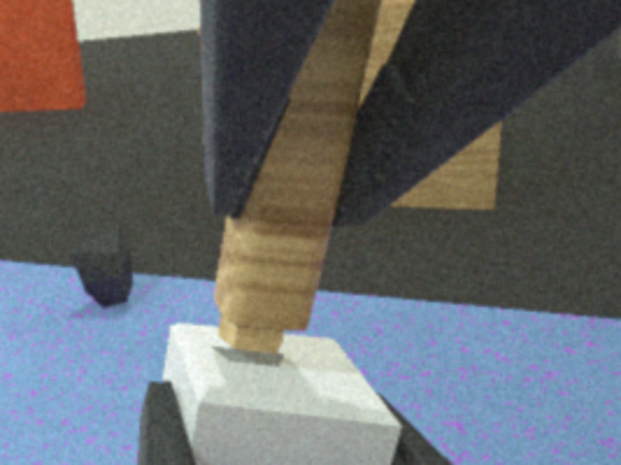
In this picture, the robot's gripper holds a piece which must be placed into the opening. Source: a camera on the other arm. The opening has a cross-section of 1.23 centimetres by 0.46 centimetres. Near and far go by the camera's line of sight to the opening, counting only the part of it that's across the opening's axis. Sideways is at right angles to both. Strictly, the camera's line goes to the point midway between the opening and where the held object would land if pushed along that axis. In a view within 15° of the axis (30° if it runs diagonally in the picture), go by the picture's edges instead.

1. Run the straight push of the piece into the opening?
Yes. It's lined up and straight, so push it straight in.

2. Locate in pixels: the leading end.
(252, 345)

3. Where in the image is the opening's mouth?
(250, 356)

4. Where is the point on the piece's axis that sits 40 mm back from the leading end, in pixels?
(298, 111)

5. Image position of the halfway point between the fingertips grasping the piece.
(279, 204)

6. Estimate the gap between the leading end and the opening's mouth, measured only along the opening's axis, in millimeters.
2 mm

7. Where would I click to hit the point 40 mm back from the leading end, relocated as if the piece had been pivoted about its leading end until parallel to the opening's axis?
(298, 111)

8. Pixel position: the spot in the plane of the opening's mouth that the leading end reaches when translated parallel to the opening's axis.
(250, 356)
